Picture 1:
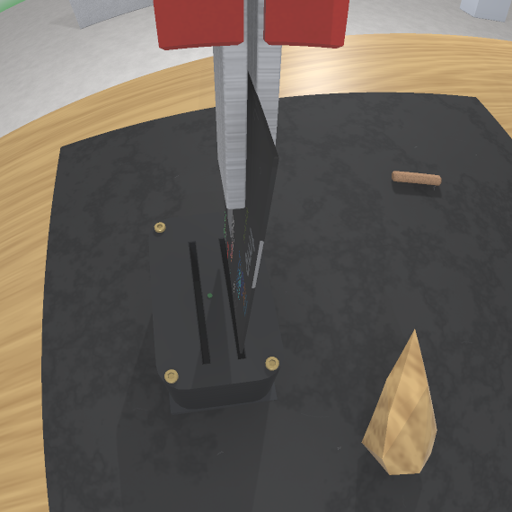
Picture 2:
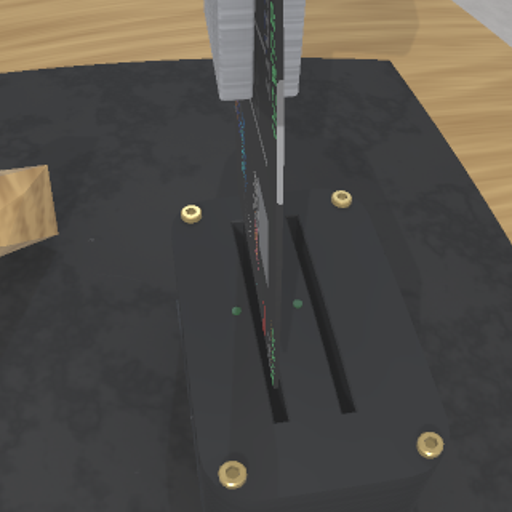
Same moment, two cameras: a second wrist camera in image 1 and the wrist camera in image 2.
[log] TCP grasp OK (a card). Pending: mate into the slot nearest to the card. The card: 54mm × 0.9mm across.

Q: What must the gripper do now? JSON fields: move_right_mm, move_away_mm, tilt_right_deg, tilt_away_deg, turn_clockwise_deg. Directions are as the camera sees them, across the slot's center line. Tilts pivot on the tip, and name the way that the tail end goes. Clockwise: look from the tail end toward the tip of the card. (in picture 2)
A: {"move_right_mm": 0.4, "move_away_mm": -1.7, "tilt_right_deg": 2, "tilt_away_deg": 1, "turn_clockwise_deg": -2}
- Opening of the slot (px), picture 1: (231, 293)
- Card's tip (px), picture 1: (232, 287)
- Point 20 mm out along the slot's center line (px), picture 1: (232, 266)
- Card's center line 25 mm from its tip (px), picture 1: (236, 248)
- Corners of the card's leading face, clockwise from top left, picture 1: (224, 235), (226, 235), (241, 349), (239, 350)
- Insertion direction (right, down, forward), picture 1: [0.03, 0.36, 0.93]
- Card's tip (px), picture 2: (256, 278)
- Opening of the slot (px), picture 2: (257, 309)
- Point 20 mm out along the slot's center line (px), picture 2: (259, 241)
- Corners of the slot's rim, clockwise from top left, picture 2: (232, 221), (243, 220), (288, 420), (274, 422)
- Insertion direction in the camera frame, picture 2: [0.05, 0.60, 0.80]
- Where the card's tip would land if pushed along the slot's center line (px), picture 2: (255, 302)
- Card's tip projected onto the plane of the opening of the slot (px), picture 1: (232, 297)
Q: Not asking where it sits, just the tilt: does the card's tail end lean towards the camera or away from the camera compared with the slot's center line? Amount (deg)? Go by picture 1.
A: 1° away
